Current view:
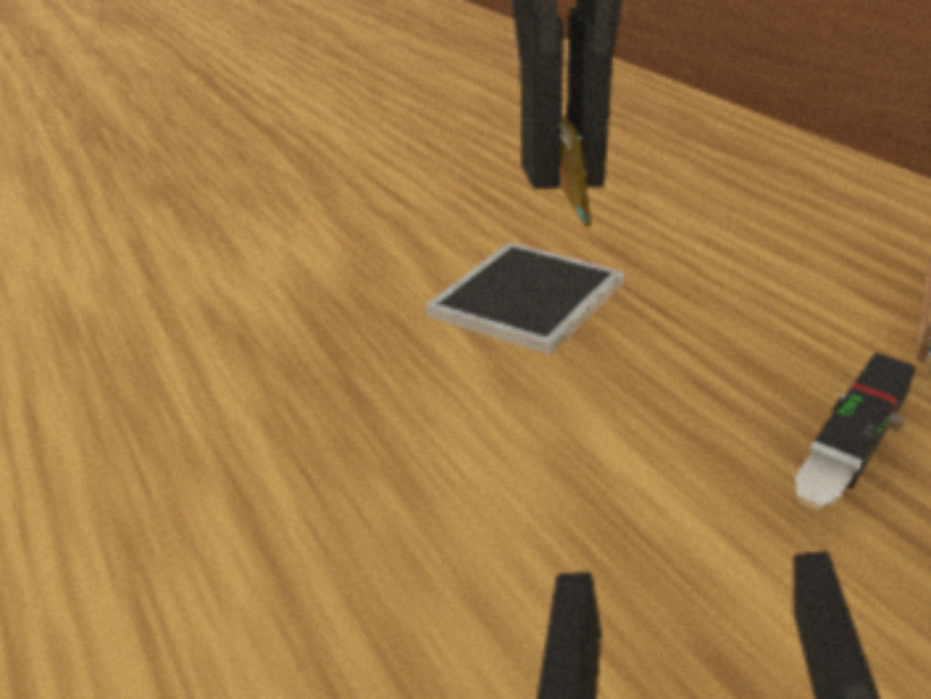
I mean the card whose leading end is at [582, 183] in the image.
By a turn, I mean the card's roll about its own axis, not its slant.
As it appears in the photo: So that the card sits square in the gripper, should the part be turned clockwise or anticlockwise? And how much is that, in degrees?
11° clockwise
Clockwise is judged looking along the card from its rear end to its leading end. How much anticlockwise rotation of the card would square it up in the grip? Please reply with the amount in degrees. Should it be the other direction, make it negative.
11
